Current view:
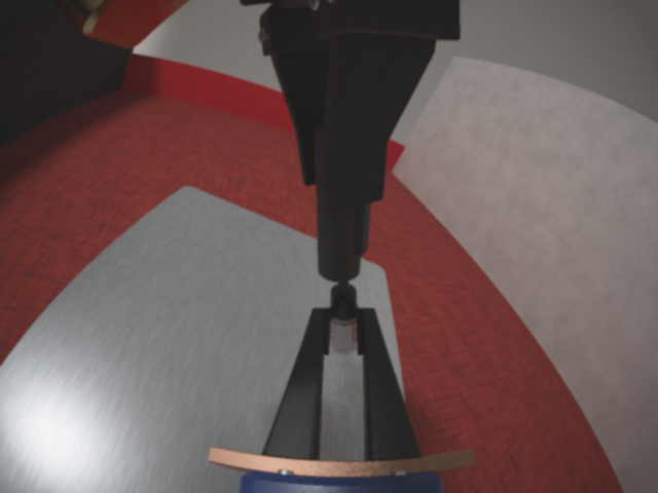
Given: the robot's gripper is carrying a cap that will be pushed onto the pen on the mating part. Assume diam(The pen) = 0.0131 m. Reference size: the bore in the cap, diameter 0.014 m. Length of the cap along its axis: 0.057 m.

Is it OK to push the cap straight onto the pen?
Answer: Not yet. Tilt the cap's tail end 2° to the left and 5° nearer to the camera, pivoting on its leading end. Move the cap 1.7 mm to the right and 0.8 mm further from the camera. Then push it straight on.
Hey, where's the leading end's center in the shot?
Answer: x=339, y=270
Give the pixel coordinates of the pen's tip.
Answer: x=343, y=277
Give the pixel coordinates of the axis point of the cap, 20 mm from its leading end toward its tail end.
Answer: x=339, y=226
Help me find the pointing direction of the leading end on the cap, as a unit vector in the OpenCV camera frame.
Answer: [-0.01, 0.86, 0.52]
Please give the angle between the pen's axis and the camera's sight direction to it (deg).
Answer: 48°
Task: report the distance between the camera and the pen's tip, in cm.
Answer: 12.1 cm
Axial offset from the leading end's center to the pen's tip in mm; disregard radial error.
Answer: 4.9 mm
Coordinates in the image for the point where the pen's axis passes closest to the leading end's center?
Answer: x=343, y=268
